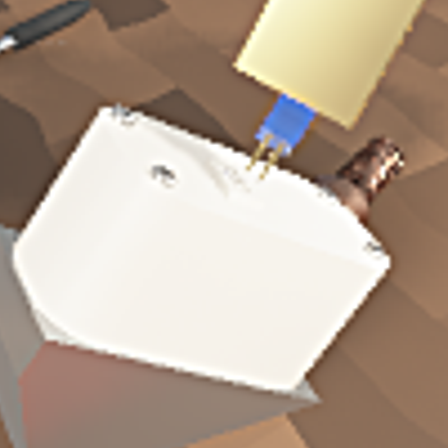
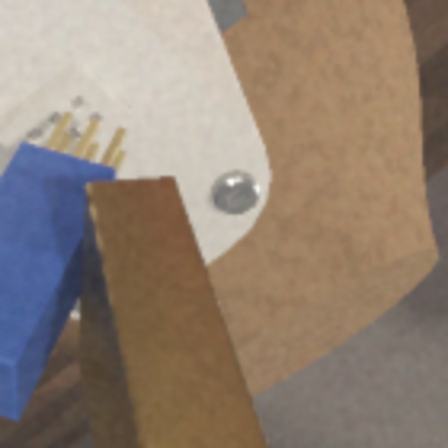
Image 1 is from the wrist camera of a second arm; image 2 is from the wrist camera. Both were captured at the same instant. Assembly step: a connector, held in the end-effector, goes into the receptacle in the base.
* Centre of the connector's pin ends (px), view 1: (254, 173)
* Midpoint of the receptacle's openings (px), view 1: (236, 179)
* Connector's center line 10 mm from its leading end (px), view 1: (286, 123)
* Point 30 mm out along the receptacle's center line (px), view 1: (340, 30)
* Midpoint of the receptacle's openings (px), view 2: (64, 128)
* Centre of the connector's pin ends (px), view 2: (95, 134)
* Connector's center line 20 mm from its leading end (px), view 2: (7, 294)
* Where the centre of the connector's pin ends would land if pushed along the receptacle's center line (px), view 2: (89, 110)
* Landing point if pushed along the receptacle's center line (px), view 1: (243, 189)

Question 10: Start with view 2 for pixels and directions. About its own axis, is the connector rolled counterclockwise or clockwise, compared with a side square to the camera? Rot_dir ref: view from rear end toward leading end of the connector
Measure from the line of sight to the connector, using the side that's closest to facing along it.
Counterclockwise

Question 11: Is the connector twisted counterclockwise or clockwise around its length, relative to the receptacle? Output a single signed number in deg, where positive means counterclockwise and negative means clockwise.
-40.1

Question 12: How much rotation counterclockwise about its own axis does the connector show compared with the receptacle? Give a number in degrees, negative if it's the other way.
-40.1

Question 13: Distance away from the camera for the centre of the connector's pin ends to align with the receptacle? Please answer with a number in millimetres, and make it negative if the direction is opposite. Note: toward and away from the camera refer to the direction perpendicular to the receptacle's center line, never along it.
1.3

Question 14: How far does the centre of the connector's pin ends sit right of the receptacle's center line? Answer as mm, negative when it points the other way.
2.5

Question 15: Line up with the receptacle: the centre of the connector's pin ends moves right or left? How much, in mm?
Left, 2.5 mm

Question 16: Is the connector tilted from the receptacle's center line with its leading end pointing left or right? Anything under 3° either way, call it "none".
Right

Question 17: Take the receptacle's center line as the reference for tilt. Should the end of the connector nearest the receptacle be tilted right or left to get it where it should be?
left

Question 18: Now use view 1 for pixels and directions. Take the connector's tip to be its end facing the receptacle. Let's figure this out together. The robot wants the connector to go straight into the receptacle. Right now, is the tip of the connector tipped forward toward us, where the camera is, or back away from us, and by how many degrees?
Forward toward us, 29.5 degrees.

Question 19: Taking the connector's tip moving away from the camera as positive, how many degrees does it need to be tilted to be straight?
29.5°
